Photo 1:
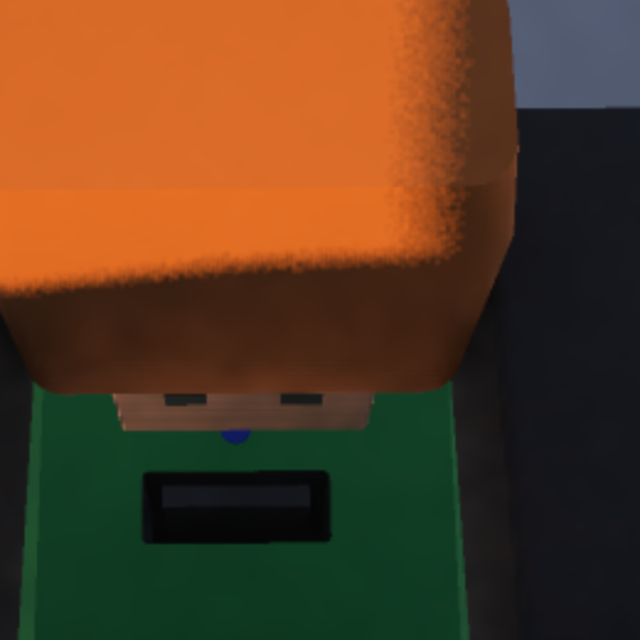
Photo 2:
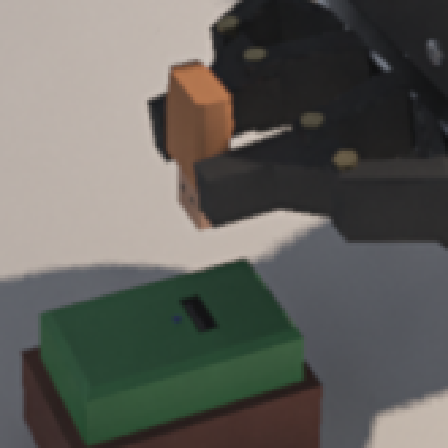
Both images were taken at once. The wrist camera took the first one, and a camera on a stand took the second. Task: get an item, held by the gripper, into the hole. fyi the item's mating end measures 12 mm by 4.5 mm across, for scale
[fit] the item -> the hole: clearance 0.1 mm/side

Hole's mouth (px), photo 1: (236,506)
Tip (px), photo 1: (244,387)
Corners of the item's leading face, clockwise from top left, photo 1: (123,344), (364,342), (367,430), (121,432)
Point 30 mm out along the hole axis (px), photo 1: (229,372)
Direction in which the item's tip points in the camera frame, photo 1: [0.02, 0.32, 0.95]
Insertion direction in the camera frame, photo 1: [0.02, 0.32, 0.95]
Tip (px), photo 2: (197,213)
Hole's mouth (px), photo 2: (198,313)
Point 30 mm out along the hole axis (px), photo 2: (200,200)
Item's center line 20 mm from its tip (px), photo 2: (198,134)
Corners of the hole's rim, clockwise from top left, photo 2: (178,299), (198,294), (220,327), (199,333)
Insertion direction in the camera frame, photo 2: [-0.05, 0.90, 0.43]
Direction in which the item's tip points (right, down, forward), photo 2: [-0.05, 0.90, 0.43]
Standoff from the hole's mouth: 26 mm
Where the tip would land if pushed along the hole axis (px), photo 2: (196,312)
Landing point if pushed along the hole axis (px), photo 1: (246,501)

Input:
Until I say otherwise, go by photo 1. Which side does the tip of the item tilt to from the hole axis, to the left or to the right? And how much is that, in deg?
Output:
0°

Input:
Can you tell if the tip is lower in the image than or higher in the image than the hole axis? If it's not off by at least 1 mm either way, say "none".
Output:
none

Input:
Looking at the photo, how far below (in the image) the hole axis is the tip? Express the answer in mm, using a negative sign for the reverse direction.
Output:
0

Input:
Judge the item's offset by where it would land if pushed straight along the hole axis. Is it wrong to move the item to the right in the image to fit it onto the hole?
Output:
Yes

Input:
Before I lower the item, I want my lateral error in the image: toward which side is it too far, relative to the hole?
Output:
The right.

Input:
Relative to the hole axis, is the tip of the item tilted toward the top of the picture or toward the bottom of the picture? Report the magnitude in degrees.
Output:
0°
